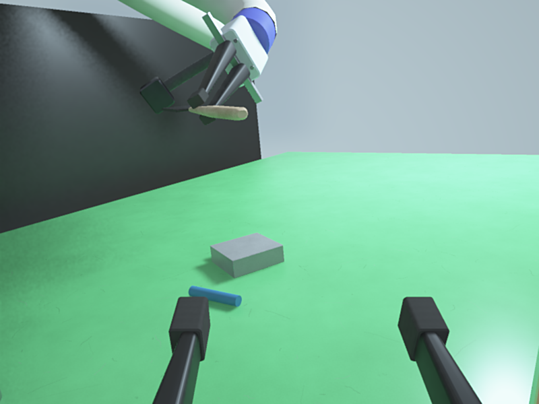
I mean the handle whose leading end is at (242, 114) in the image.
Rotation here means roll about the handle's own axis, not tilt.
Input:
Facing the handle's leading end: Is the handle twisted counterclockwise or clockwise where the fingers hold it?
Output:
Clockwise
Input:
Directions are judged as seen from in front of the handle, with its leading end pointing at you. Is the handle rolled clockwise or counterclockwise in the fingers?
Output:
Clockwise
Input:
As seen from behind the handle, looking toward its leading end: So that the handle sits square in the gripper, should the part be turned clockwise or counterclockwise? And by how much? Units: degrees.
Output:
Clockwise, 31°
